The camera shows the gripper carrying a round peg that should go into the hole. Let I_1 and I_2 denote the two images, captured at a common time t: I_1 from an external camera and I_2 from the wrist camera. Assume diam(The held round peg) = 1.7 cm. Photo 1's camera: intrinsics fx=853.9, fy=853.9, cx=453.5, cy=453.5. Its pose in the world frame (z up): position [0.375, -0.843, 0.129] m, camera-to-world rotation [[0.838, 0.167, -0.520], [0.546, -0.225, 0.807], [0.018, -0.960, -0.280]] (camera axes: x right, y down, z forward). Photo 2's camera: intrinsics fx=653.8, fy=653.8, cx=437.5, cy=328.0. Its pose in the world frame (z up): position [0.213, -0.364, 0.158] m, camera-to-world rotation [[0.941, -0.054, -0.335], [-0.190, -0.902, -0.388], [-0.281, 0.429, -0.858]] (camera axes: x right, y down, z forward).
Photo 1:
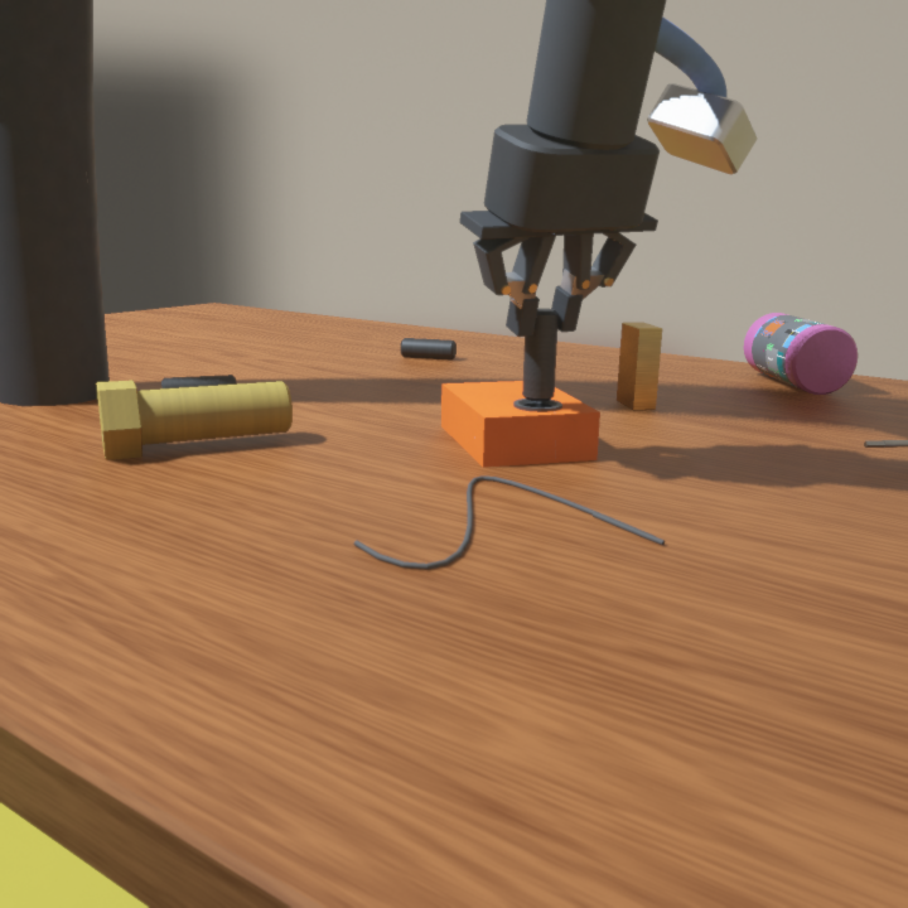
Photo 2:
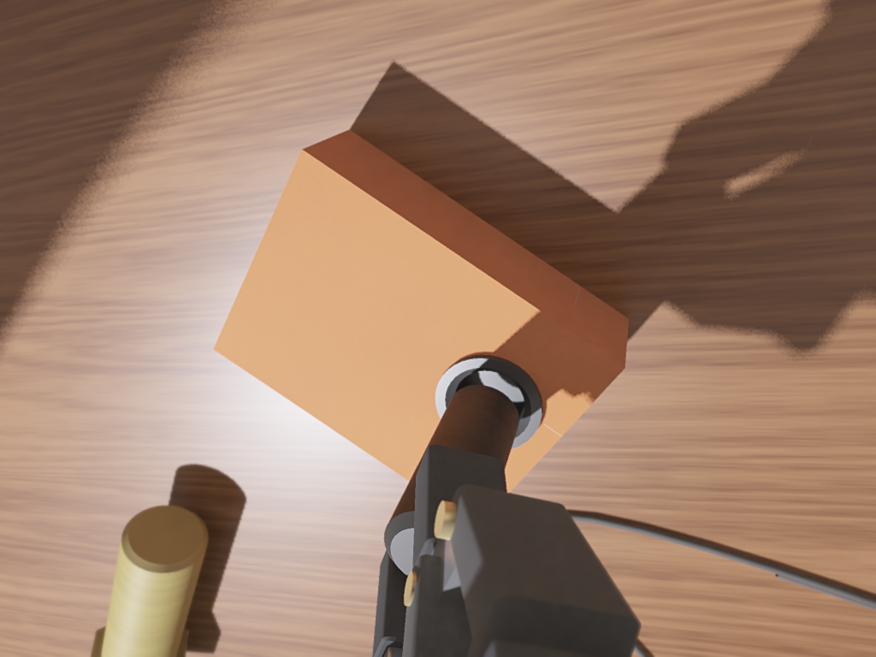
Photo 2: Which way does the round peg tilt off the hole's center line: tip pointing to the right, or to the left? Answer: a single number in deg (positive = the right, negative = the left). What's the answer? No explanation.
0

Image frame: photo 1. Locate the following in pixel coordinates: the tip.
[538, 398]

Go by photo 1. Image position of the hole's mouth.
[538, 403]

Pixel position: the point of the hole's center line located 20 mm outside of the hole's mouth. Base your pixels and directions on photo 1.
[539, 366]

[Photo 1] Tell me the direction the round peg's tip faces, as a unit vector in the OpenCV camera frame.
[-0.02, 0.96, 0.28]

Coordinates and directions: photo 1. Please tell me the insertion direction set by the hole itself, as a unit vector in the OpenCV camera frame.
[-0.02, 0.96, 0.28]

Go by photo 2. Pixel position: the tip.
[484, 411]

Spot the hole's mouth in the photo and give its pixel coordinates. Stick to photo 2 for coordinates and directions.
[487, 406]

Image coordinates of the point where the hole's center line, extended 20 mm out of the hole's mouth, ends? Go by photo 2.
[467, 456]

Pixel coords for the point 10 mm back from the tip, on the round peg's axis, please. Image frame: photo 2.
[475, 435]

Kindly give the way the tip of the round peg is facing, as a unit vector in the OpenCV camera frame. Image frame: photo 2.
[0.28, -0.43, 0.86]

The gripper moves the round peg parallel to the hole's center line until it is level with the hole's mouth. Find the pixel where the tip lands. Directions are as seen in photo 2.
[487, 406]

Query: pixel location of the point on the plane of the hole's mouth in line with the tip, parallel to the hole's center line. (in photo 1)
[537, 403]
